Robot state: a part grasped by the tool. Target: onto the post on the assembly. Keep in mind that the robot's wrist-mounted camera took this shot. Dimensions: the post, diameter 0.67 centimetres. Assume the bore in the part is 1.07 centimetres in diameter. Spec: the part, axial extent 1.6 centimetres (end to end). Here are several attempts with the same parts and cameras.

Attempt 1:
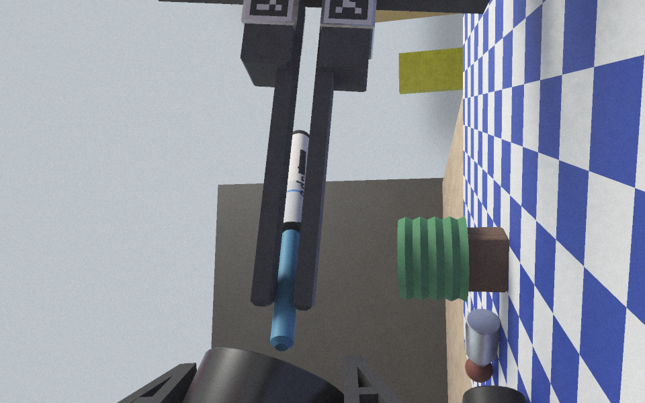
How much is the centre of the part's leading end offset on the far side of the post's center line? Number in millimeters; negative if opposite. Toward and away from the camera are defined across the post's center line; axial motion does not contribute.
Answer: -1.9

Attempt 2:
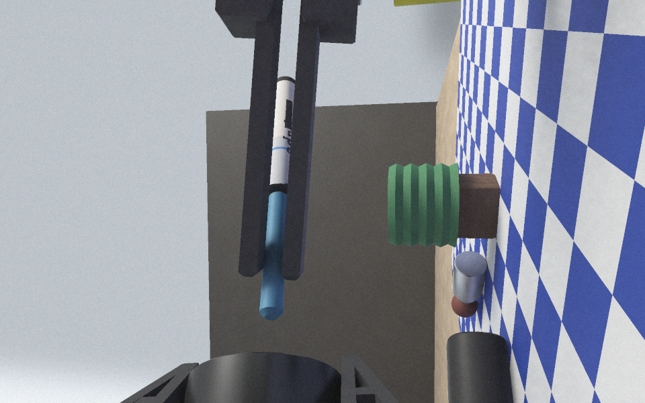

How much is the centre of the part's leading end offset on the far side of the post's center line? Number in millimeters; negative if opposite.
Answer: 0.0

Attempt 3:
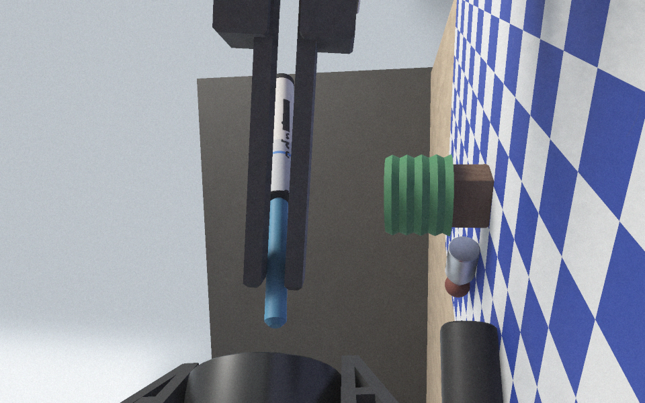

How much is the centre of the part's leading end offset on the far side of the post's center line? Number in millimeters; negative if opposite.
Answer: -9.8

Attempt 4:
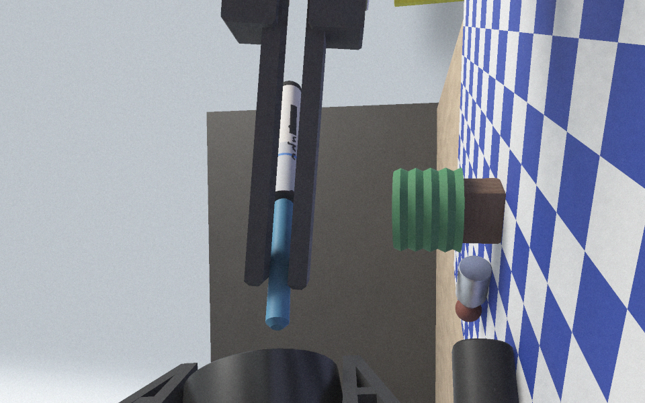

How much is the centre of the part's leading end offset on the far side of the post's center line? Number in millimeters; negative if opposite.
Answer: -0.1

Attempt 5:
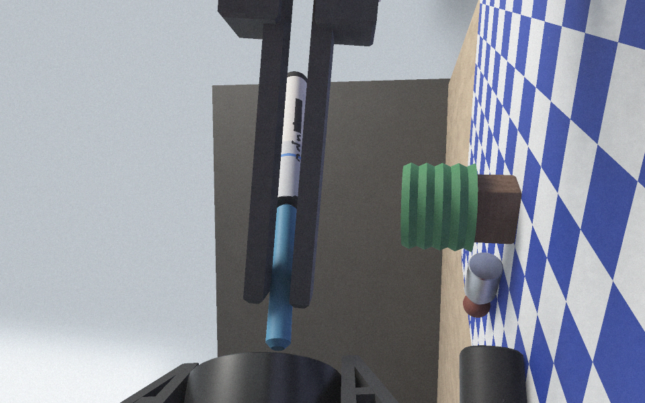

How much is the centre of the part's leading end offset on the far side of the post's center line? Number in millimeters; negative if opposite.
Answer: 2.0

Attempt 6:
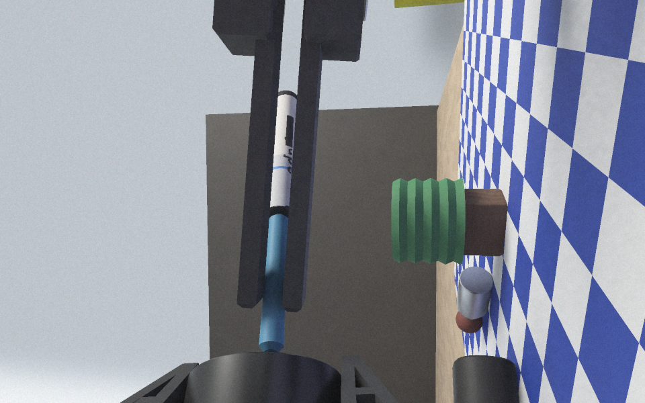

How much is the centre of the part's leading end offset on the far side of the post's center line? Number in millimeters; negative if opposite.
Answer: -0.1

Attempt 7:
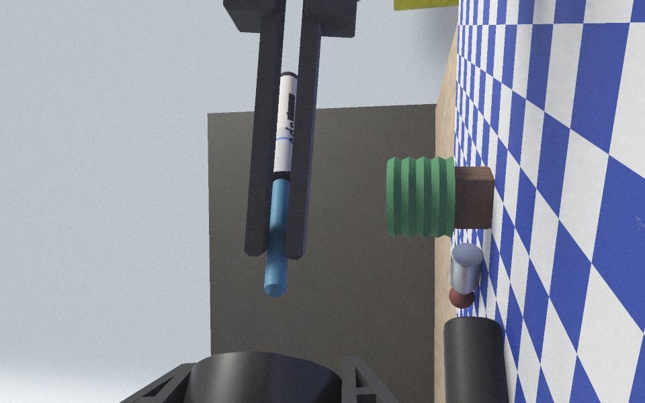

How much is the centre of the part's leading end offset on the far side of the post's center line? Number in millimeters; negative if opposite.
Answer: -2.1

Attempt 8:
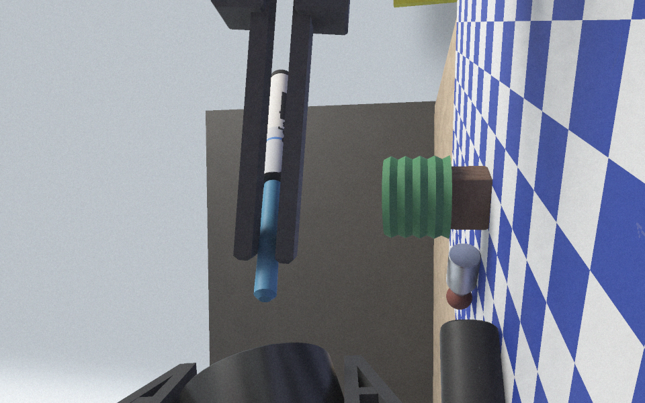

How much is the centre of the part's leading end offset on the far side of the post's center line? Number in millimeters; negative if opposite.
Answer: 0.2
